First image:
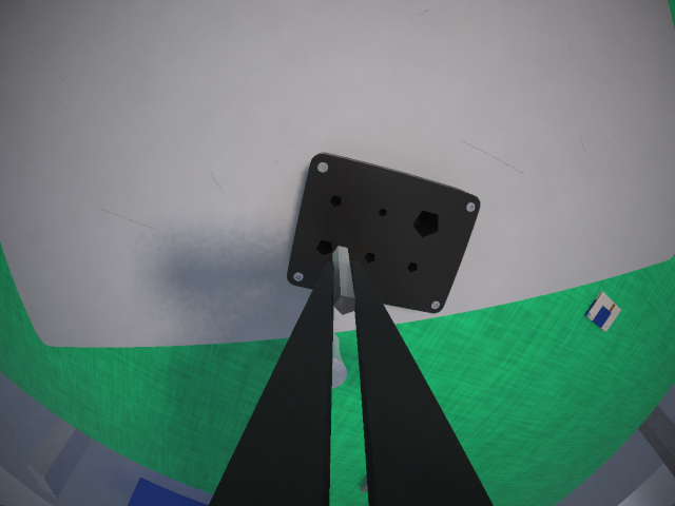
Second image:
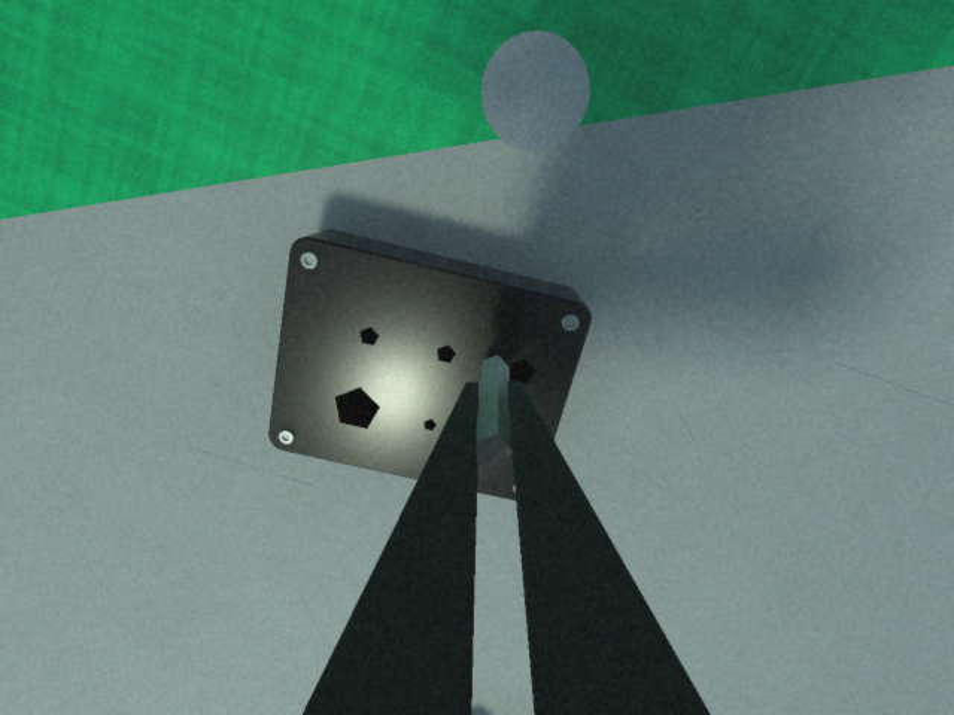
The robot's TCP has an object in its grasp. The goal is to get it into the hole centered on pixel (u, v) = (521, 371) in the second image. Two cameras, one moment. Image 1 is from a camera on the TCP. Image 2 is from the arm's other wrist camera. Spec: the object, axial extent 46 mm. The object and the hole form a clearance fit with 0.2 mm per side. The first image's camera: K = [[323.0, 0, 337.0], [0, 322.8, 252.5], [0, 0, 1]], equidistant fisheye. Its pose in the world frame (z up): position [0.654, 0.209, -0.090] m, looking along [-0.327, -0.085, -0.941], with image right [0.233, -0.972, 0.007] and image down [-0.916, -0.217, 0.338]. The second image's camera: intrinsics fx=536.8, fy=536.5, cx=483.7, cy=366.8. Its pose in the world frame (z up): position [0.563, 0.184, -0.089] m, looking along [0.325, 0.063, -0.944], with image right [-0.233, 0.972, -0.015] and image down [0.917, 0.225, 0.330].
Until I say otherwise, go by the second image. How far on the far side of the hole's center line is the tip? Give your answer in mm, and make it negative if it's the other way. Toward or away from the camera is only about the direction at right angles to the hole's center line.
-2.4
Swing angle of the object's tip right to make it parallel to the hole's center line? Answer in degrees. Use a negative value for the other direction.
-0.7
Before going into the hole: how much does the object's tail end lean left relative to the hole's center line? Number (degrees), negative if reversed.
0.7
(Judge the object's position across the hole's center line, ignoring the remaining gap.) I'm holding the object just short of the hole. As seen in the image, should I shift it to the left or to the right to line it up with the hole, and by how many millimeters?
To the right, 6.9 mm
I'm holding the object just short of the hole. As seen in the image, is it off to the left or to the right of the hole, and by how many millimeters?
To the left, 6.9 mm
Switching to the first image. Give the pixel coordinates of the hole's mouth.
(324, 247)
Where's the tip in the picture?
(341, 253)
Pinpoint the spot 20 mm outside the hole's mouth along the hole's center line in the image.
(323, 264)
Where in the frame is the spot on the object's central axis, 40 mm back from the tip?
(344, 295)
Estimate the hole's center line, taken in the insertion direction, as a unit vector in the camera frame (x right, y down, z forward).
[-0.01, -0.34, 0.94]
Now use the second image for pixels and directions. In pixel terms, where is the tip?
(494, 367)
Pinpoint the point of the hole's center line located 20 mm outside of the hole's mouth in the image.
(525, 401)
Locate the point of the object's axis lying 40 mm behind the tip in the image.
(492, 436)
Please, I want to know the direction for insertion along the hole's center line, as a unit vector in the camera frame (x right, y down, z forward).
[0.02, -0.33, 0.94]
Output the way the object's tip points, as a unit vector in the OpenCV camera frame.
[0.03, -0.33, 0.94]
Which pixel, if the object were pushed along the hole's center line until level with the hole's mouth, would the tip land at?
(494, 365)
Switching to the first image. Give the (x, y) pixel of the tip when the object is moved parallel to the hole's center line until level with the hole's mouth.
(341, 251)
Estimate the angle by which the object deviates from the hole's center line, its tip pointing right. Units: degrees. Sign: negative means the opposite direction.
-0.7
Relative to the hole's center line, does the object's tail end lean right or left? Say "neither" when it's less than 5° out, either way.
neither
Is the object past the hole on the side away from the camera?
Yes
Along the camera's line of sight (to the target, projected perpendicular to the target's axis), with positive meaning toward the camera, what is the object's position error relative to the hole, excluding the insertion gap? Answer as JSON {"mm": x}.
{"mm": -1.6}
